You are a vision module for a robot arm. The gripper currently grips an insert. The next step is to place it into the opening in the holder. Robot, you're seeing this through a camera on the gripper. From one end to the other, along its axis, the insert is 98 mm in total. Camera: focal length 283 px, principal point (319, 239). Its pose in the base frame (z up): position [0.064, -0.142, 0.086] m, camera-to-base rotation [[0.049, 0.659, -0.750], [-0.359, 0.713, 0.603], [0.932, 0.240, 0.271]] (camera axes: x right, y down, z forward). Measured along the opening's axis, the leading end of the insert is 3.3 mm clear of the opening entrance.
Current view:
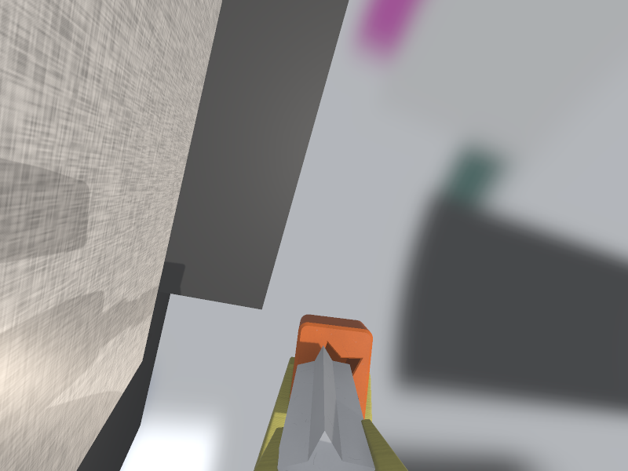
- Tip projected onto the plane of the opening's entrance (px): (323, 371)

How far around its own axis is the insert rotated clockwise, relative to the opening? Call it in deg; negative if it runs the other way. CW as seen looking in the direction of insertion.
10

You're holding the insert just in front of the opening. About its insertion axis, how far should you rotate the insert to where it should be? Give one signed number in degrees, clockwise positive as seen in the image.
-10°

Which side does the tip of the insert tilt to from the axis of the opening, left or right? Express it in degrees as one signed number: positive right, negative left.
2

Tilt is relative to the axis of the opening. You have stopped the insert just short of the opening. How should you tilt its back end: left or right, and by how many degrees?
Right, 2°
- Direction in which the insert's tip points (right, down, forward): [0.01, 0.06, 1.00]

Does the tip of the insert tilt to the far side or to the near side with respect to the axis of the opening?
Near side

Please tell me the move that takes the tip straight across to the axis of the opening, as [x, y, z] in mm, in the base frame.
[2.0, -0.8, 7.2]
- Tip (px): (323, 373)

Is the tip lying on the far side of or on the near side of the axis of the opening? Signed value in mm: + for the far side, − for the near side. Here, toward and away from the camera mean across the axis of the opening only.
-3.5

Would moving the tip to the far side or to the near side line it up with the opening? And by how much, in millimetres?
Far side, 3.5 mm
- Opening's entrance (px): (333, 375)
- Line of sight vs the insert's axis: 22 degrees
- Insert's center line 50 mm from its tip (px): (324, 412)
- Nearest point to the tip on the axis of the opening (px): (333, 376)

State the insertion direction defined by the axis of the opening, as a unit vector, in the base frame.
[-0.69, 0.67, 0.27]

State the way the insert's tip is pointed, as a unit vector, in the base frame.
[-0.71, 0.64, 0.29]
